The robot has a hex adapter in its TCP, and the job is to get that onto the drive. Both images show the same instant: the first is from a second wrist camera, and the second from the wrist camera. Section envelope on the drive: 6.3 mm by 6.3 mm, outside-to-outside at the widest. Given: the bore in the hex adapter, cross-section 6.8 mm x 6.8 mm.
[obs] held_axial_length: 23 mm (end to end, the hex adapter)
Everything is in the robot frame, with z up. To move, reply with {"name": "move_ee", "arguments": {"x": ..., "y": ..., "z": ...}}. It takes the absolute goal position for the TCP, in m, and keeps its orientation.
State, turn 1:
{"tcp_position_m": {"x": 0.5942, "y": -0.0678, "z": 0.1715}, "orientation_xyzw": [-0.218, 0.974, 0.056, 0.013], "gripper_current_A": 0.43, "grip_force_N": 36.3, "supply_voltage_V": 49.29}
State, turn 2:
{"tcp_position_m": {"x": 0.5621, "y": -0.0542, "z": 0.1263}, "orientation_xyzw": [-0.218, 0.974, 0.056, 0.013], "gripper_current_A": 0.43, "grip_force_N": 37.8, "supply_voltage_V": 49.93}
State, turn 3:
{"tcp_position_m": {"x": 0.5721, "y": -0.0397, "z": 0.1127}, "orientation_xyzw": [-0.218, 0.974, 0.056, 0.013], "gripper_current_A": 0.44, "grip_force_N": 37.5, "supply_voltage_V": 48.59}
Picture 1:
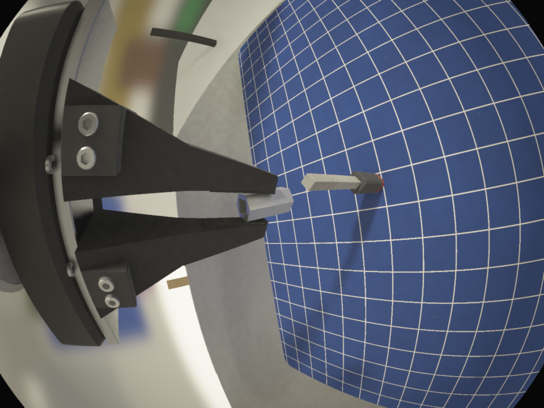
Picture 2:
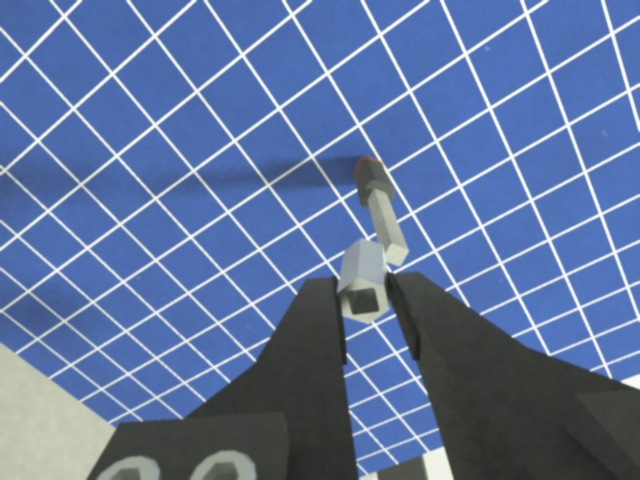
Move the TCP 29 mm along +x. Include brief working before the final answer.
Now at {"x": 0.5721, "y": -0.0397, "z": 0.1127}
Move by {"x": 0.0290, "y": 0.0000, "z": 0.0000}
x: 0.5721 + 0.0290 = 0.6011
y: -0.0397 + 0.0000 = -0.0397
z: 0.1127 + 0.0000 = 0.1127
Final answer: {"name": "move_ee", "arguments": {"x": 0.6011, "y": -0.0397, "z": 0.1127}}

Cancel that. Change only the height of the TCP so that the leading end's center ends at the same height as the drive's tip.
{"name": "move_ee", "arguments": {"x": 0.5721, "y": -0.0397, "z": 0.1046}}
